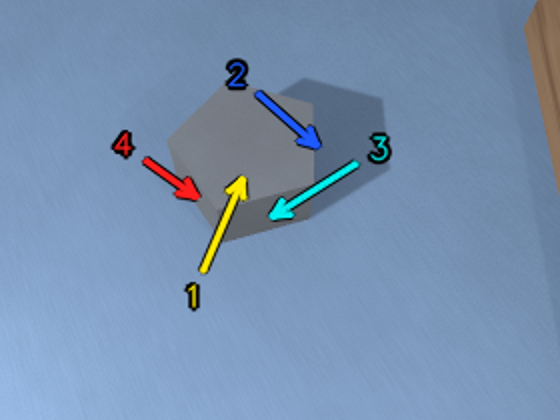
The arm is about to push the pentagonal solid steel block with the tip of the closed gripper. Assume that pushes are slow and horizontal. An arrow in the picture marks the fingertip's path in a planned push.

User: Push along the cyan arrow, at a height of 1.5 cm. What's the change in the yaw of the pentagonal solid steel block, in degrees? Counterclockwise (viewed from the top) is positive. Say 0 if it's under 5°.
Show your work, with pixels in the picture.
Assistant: The push goes from [355, 164] to [273, 216].
In the picture, it goes mostly left.
The center of mass is at [248, 160].
The push's line passes below the center of mass.
Pushing left, below the center of mass, turns it clockwise.
Answer: -37
